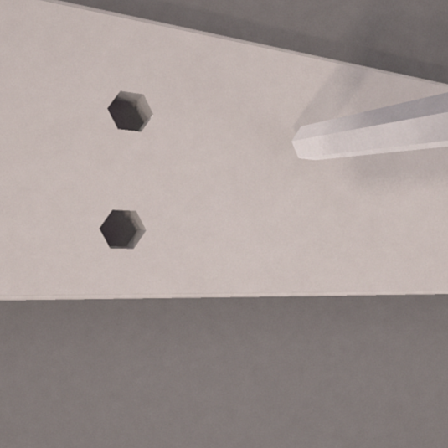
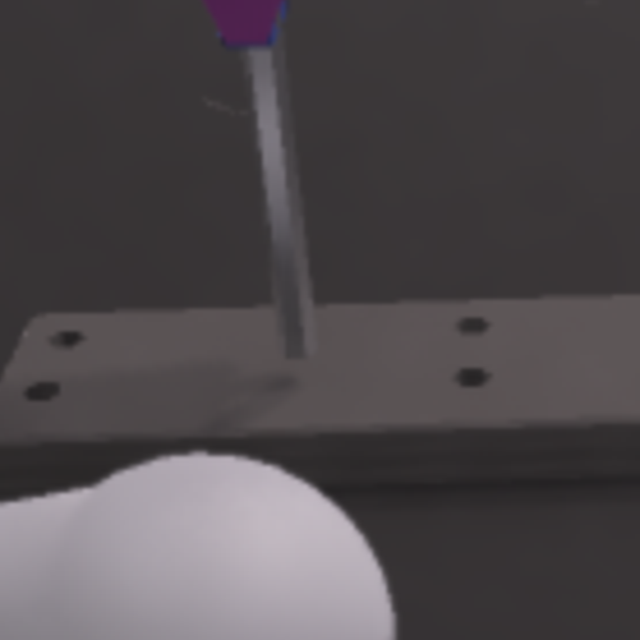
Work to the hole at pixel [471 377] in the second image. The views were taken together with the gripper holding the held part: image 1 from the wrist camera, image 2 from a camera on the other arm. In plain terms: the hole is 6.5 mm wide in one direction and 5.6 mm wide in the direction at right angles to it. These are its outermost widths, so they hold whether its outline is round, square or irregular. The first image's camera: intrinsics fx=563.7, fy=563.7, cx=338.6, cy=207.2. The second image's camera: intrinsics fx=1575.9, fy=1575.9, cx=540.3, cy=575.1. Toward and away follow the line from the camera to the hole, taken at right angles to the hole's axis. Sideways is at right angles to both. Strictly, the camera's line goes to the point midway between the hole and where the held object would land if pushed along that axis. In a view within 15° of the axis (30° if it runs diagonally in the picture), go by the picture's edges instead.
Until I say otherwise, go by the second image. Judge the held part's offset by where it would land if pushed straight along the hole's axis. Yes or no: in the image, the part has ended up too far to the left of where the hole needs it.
Yes
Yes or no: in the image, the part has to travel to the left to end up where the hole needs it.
No
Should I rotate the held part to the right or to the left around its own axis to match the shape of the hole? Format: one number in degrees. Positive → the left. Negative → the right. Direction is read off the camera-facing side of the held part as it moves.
0
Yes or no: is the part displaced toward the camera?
No
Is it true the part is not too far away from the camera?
No
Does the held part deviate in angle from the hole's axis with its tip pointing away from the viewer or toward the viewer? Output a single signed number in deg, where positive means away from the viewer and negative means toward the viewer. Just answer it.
-2
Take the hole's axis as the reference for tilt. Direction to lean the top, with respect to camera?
Toward the camera.
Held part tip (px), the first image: (307, 143)
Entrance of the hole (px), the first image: (130, 111)
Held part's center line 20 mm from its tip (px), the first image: (372, 132)
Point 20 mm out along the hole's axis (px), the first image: (158, 84)
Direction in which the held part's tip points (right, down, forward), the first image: [-0.48, -0.03, 0.88]
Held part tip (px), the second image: (298, 353)
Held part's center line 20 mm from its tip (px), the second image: (284, 231)
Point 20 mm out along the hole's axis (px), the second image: (465, 259)
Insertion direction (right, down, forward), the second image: [0.02, 0.80, 0.59]
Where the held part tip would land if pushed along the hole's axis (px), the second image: (301, 376)
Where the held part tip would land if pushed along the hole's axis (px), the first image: (296, 146)
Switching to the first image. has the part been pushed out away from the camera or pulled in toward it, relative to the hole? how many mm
pushed out away from the camera, 22 mm
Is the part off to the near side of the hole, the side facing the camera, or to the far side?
far
